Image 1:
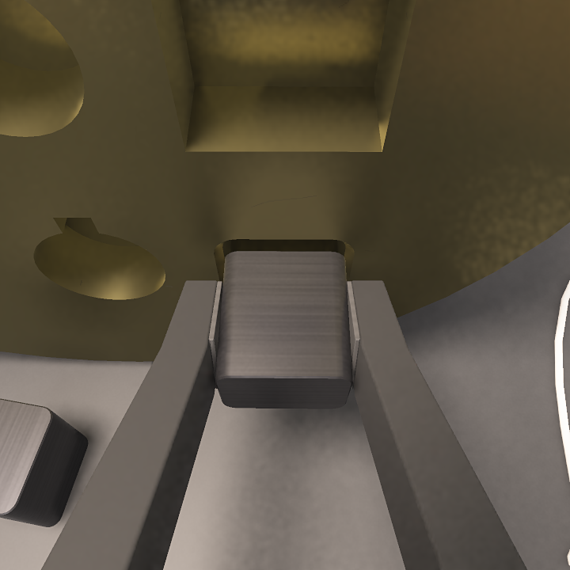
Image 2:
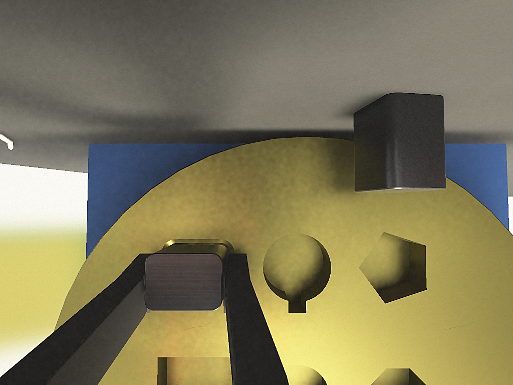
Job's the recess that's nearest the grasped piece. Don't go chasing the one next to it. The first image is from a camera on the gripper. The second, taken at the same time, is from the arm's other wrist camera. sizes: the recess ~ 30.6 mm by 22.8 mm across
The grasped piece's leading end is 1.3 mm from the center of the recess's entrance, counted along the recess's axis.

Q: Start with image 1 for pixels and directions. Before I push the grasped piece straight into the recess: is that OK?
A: Yes. It's lined up and straight, so guide it straight in.
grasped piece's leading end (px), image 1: (285,274)
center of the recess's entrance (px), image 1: (284,269)
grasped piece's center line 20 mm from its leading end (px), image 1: (284,345)
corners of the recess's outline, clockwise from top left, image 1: (220,244), (347,244), (339,291), (229,291)
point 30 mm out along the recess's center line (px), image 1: (283,380)
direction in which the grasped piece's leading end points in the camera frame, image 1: [0.01, -0.86, 0.51]
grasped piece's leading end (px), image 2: (196,267)
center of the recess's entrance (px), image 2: (197,267)
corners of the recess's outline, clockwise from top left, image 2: (166,243), (230,243), (229,291), (165,292)
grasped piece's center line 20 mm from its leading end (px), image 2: (189,276)
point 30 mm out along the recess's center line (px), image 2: (185,280)
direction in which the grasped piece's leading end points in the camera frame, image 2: [-0.01, 0.05, 1.00]
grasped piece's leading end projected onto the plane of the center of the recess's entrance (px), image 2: (197,267)
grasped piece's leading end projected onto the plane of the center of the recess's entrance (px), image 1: (285,270)
